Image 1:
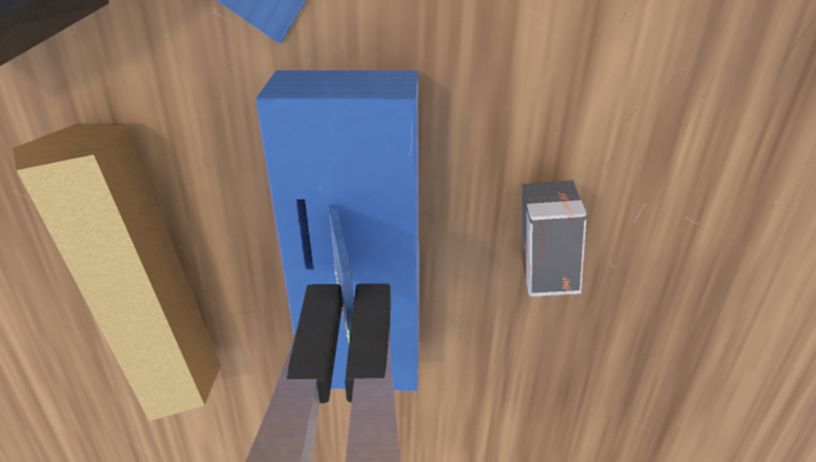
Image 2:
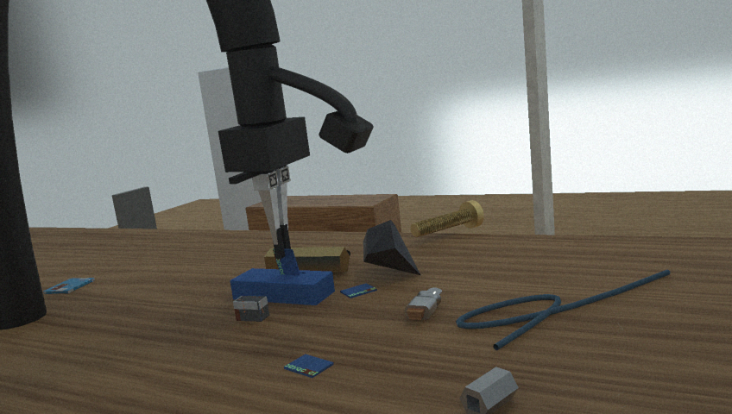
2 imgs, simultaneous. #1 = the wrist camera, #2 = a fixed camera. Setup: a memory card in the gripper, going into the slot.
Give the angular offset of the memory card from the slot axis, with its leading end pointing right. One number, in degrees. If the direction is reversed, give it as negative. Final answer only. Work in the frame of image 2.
8

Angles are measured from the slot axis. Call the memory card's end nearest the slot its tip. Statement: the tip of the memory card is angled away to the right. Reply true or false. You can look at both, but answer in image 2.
true

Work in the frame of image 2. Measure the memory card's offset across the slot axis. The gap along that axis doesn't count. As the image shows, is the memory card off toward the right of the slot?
No

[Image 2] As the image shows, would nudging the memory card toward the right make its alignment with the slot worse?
No

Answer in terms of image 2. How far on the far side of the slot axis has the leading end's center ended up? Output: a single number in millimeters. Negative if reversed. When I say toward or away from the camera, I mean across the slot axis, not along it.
-6.6

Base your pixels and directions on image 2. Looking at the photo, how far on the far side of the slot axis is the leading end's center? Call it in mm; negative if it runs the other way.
-6.6

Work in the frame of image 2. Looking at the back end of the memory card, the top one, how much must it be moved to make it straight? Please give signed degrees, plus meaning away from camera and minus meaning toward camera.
+13°

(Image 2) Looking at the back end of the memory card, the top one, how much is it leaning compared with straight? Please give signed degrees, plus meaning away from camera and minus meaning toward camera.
-13°

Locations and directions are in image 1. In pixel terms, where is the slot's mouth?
(305, 236)

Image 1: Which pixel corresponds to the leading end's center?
(335, 240)

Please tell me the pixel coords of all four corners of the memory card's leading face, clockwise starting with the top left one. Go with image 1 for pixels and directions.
(328, 204), (335, 203), (342, 273), (335, 274)

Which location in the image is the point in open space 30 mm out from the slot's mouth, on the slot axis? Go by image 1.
(282, 304)

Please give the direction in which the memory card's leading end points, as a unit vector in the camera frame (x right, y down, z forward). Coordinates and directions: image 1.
[-0.21, -0.53, 0.82]

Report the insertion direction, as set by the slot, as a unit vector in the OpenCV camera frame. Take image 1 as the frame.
[0.04, -0.55, 0.83]

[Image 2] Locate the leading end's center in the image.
(290, 274)

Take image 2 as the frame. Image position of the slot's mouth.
(295, 272)

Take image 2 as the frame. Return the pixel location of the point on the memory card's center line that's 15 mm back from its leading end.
(286, 262)

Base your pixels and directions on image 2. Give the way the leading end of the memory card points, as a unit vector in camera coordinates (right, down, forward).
[0.21, 0.88, 0.43]

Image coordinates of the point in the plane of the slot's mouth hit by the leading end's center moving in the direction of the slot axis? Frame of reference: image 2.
(290, 275)

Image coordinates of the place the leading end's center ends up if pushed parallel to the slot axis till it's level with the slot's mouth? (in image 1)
(335, 239)

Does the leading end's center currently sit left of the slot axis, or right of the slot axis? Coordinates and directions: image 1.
right
